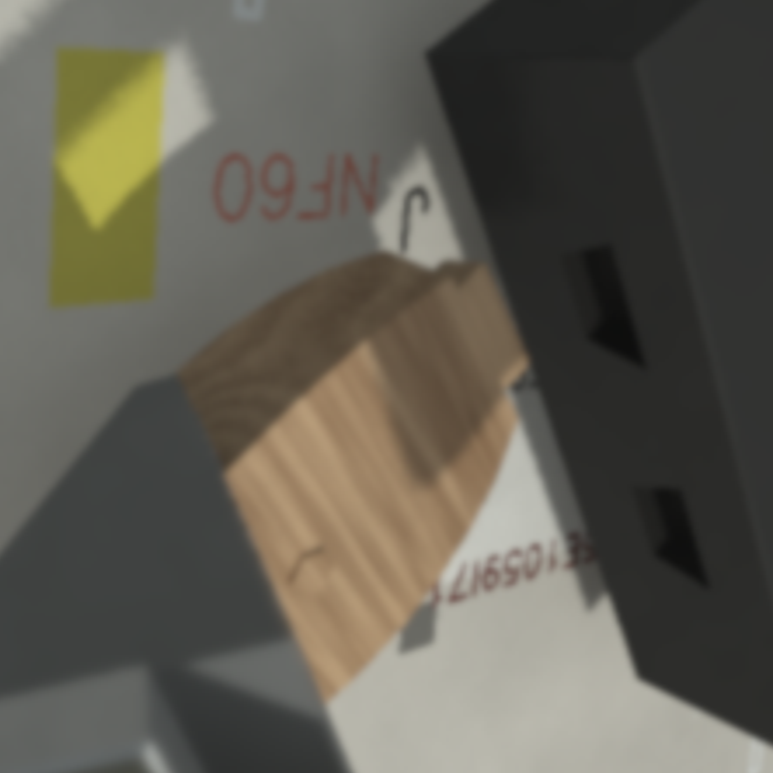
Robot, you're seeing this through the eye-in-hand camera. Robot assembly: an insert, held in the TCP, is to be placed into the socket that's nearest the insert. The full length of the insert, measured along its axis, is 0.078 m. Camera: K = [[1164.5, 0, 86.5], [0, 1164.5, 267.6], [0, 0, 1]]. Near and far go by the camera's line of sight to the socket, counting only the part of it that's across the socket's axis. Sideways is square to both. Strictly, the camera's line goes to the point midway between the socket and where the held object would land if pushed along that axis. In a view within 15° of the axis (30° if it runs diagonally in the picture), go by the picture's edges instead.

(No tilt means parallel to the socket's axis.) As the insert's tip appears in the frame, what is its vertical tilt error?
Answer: Tip tilted up
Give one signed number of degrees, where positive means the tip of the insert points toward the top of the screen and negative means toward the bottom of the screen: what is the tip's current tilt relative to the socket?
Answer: 3
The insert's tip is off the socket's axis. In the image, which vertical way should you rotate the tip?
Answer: Down
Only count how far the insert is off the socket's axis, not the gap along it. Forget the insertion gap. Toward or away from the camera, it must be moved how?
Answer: Away from the camera
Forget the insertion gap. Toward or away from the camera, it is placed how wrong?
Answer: Too much toward the camera
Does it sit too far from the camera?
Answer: No.
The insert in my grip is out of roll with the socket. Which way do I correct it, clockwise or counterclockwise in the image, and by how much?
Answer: Counterclockwise, by 7°.
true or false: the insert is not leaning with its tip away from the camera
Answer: true
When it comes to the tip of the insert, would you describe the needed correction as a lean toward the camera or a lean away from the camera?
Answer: Away
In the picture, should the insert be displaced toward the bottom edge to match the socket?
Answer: Yes
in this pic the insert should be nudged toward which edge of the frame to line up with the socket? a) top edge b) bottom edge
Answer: b
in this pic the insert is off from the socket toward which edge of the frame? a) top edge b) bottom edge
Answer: a
